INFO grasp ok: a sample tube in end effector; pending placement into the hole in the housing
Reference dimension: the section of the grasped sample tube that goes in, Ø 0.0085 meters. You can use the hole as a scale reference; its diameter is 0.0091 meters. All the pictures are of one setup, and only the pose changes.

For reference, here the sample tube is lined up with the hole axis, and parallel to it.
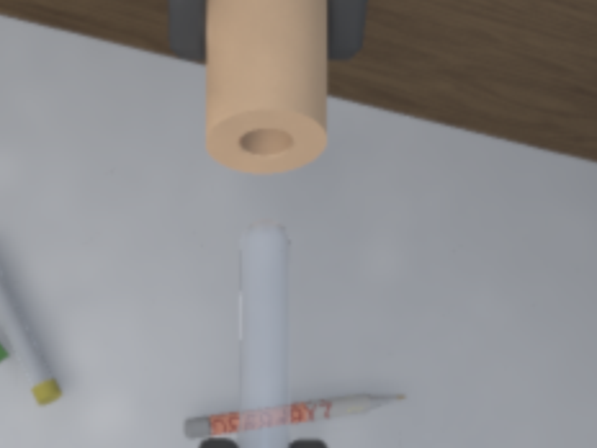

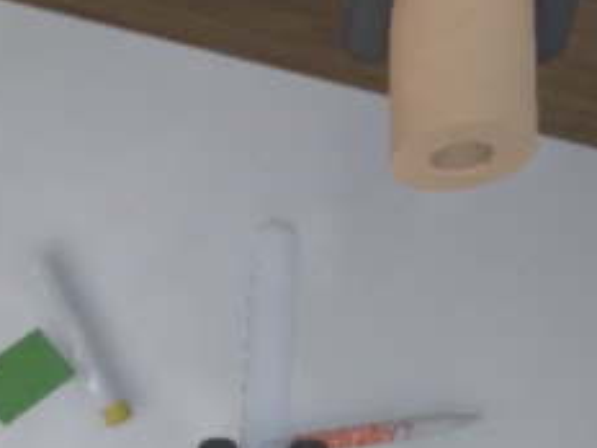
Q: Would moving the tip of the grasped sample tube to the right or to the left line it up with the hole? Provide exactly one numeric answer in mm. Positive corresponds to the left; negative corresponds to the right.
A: -29
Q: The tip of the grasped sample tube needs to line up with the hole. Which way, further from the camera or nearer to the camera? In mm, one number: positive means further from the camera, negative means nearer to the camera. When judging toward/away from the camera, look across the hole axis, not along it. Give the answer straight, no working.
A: -9
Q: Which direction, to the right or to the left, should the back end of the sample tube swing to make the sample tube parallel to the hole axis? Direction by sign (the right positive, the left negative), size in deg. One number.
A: 2.8
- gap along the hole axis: 4 mm

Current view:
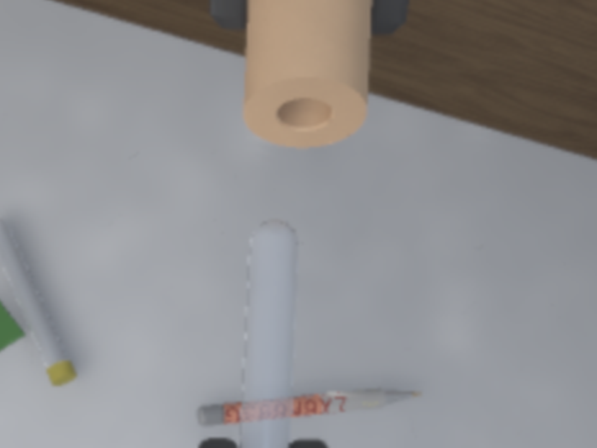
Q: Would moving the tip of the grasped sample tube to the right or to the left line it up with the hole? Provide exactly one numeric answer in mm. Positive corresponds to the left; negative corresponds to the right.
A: -4
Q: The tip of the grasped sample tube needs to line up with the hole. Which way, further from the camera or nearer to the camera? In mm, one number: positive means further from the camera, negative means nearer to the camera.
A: -2
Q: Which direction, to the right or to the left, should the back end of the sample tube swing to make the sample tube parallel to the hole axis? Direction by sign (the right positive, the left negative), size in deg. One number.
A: 0.0
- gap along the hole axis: 18 mm

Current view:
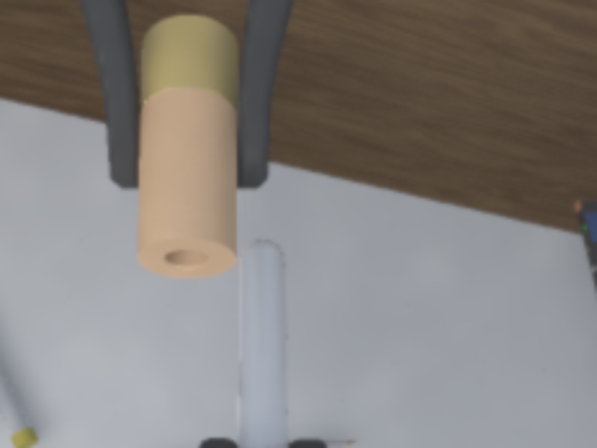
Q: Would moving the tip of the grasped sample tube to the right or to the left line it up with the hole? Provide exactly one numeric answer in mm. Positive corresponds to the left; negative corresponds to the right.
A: 15
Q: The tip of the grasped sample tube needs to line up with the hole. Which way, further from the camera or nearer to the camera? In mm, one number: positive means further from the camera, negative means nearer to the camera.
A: 19
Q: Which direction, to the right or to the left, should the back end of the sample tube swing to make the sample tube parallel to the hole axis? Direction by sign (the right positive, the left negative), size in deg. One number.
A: 0.0
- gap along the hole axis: 5 mm

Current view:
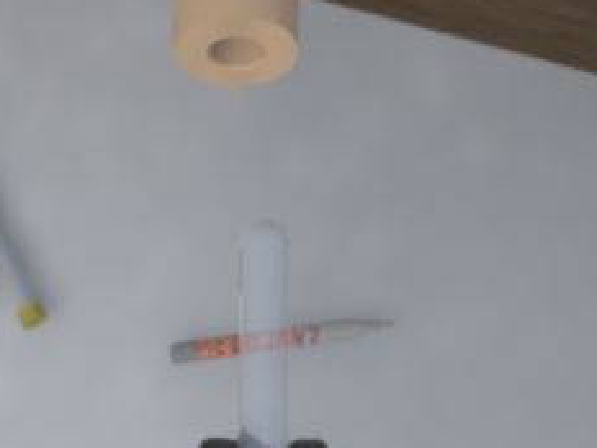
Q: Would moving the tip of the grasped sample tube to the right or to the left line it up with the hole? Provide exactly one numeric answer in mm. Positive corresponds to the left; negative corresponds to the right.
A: 6
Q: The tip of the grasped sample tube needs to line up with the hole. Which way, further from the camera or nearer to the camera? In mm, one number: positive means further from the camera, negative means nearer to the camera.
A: -2
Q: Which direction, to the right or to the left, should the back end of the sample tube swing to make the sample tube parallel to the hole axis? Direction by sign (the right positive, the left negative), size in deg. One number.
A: -0.7
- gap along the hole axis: 27 mm

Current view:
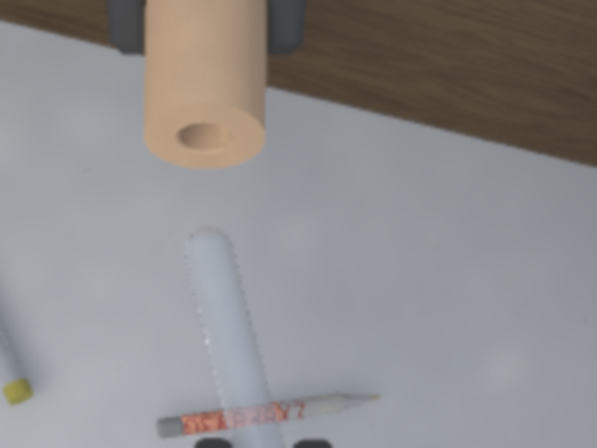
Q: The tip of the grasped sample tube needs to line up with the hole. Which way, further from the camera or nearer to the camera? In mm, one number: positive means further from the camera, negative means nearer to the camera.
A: -2
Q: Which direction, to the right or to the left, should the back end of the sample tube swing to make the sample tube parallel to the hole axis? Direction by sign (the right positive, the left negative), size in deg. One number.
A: -14.5
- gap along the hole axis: 15 mm
